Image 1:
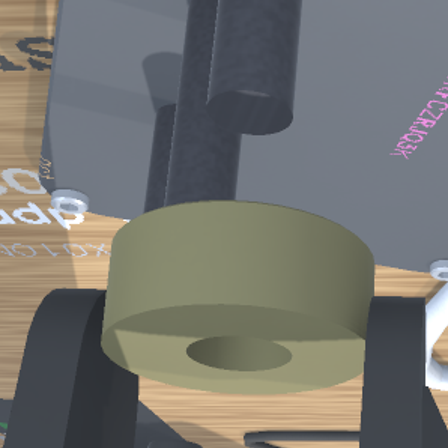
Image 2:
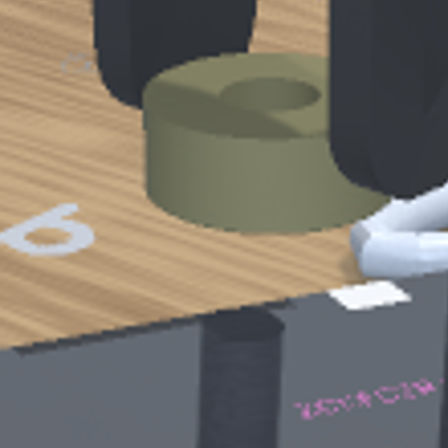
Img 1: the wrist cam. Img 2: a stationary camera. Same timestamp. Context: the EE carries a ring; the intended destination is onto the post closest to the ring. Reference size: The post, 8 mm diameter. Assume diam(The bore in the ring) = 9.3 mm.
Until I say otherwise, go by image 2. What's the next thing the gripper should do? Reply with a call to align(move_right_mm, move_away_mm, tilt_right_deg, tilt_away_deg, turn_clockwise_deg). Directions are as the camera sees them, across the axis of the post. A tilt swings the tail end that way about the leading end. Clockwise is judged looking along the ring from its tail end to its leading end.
align(-2.0, -2.7, 2, 0, 0)
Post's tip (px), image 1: (249, 113)
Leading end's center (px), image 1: (245, 258)
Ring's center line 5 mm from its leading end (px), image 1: (242, 309)
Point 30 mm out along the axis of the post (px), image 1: (219, 426)
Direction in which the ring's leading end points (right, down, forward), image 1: [0.00, -0.94, 0.34]
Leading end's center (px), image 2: (269, 187)
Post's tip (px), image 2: (242, 325)
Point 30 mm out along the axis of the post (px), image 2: (254, 27)
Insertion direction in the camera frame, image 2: [0.00, 0.93, 0.36]
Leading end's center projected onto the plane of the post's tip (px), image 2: (264, 314)
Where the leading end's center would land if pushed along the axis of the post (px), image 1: (257, 132)
